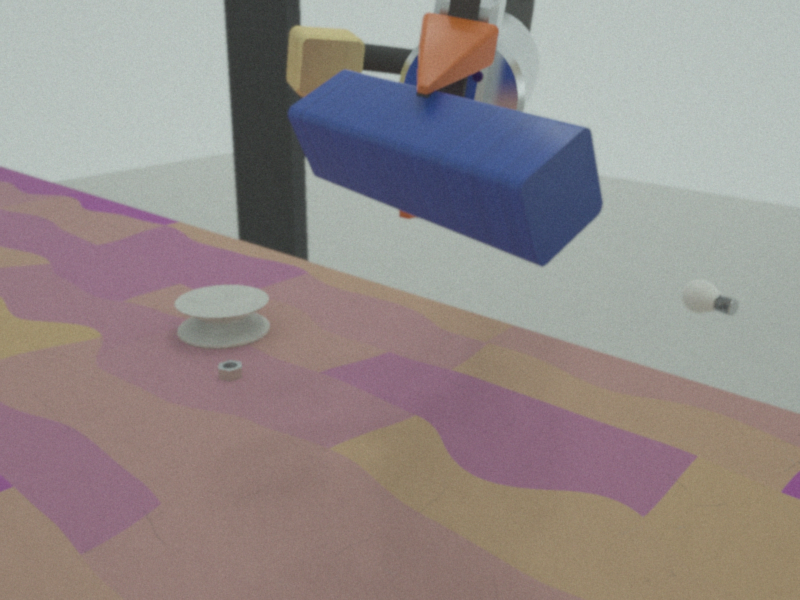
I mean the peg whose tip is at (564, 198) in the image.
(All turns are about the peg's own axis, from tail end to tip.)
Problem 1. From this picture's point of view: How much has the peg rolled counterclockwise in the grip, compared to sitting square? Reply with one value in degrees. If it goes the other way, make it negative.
27

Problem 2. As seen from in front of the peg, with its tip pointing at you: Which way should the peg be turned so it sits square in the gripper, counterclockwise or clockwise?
Clockwise
